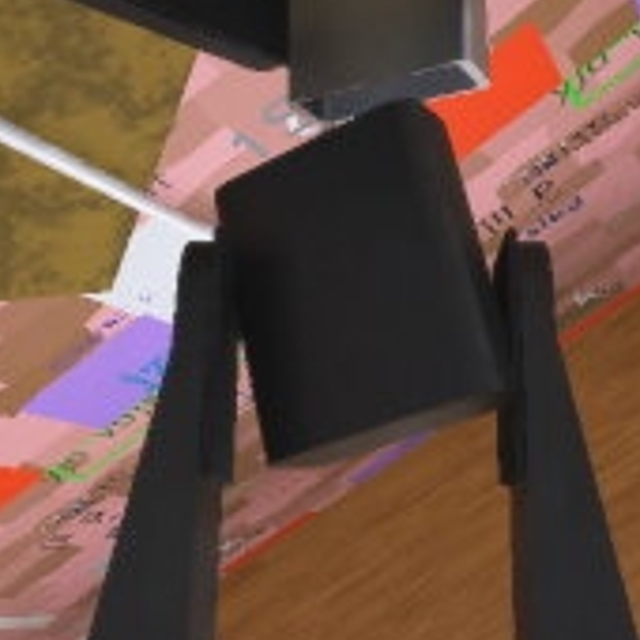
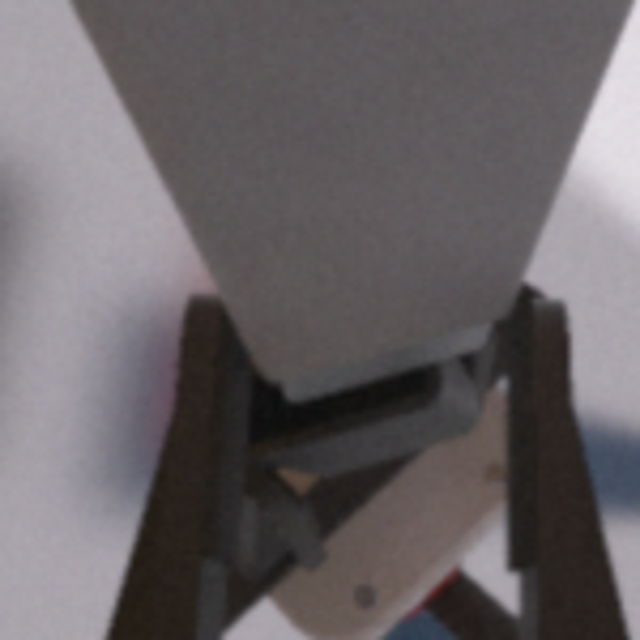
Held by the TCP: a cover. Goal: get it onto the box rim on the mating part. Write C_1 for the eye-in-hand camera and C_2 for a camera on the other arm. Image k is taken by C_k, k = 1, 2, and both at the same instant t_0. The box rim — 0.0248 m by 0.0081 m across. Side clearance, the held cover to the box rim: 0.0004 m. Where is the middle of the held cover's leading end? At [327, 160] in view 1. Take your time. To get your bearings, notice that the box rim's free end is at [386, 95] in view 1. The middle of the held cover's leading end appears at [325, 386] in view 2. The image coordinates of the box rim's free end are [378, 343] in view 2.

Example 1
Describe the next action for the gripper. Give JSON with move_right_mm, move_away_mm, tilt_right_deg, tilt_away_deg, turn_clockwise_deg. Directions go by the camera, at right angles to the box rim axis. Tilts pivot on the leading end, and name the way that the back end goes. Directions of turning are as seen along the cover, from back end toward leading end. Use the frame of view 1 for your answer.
{"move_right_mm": 7.4, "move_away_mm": -2.1, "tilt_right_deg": -12, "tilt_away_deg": 6, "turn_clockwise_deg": 2}
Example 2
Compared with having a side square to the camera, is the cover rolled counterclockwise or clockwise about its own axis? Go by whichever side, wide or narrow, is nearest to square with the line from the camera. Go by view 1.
Counterclockwise
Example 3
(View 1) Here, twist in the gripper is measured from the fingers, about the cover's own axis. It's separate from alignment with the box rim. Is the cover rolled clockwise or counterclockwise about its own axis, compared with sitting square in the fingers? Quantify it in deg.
Counterclockwise, 28°
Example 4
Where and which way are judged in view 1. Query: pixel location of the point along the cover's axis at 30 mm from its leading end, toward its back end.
[384, 392]
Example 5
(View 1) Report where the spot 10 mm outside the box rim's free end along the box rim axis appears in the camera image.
[388, 172]
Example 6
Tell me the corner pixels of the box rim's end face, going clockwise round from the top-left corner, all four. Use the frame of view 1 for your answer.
[283, 104], [469, 58], [493, 86], [316, 126]
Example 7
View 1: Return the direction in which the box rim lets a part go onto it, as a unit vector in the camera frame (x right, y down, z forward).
[-0.02, -0.98, 0.21]
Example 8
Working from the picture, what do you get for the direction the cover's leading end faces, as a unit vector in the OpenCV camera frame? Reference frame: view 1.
[-0.23, -0.93, 0.30]
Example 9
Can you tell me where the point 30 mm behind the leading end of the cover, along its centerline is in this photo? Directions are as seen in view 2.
[378, 414]
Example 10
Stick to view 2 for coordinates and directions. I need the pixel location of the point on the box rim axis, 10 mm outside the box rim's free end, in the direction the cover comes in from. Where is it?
[379, 363]
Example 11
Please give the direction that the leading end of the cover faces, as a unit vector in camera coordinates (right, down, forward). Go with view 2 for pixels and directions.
[-0.22, -0.15, -0.96]
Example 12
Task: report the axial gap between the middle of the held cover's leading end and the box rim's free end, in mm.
7.5 mm
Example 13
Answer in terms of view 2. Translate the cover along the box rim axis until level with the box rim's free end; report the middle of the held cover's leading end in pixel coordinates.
[322, 372]
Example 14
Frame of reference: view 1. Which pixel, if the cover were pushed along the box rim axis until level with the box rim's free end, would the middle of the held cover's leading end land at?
[327, 103]
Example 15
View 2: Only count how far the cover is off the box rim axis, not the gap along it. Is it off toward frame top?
No
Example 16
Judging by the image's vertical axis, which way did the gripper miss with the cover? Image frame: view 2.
Down
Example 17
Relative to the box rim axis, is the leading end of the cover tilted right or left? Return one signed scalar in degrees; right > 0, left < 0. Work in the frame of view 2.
-13
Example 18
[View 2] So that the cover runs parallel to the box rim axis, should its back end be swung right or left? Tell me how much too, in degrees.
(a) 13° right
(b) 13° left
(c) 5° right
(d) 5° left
b
